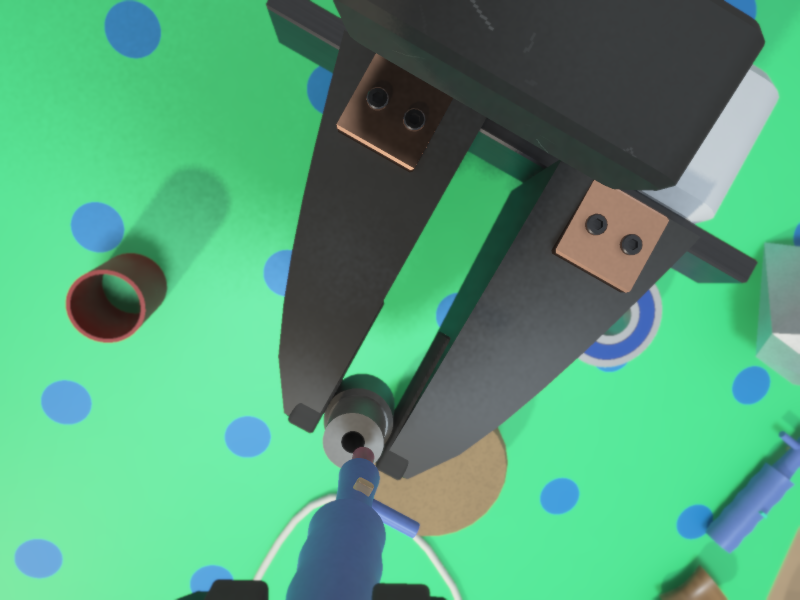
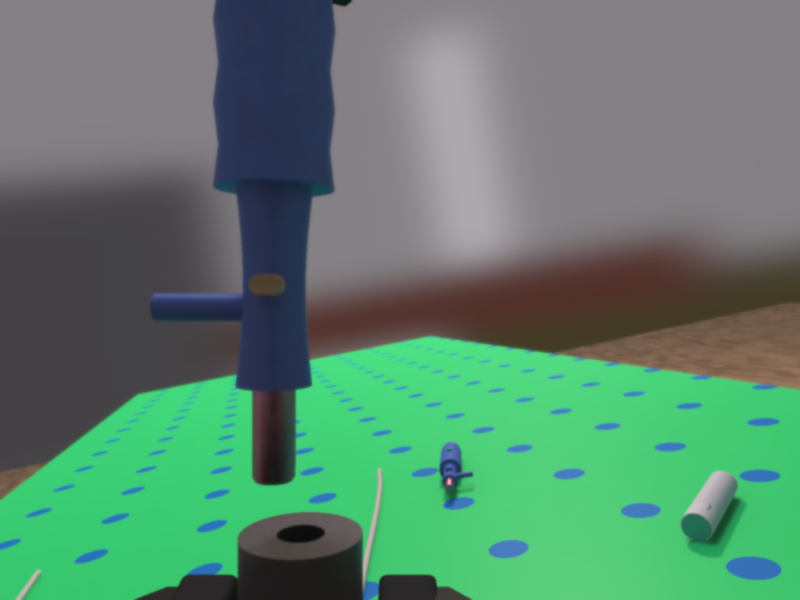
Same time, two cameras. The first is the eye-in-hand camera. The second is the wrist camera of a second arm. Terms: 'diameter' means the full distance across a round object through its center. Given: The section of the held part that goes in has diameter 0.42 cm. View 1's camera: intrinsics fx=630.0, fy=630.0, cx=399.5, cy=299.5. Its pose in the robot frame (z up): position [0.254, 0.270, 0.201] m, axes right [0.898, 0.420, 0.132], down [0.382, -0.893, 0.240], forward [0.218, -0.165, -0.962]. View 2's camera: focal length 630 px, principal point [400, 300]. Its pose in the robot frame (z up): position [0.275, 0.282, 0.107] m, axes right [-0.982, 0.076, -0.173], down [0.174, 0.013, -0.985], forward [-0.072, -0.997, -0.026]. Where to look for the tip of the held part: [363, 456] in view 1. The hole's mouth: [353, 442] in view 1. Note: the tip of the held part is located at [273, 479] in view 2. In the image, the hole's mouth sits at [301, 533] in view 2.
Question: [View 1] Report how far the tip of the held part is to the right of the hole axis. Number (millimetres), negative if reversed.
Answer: 2.7
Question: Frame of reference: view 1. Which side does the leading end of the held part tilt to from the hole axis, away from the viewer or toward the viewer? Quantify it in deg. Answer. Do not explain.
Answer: 0°
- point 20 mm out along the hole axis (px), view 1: [341, 488]
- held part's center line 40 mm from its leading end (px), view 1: [336, 581]
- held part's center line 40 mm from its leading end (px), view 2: [275, 72]
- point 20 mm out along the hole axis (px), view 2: [300, 334]
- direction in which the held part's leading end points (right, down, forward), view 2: [-0.01, 1.00, 0.01]
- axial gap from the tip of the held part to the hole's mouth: 5.7 mm
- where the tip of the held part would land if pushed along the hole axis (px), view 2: [274, 536]
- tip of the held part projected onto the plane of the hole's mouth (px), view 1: [366, 444]
